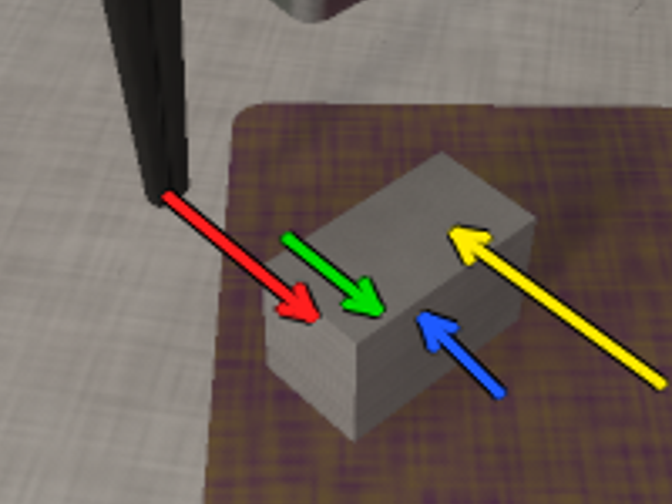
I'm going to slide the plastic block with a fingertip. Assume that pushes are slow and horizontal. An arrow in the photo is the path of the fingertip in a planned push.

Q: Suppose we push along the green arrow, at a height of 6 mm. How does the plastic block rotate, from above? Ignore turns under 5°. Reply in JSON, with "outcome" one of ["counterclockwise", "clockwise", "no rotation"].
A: {"outcome": "no rotation"}
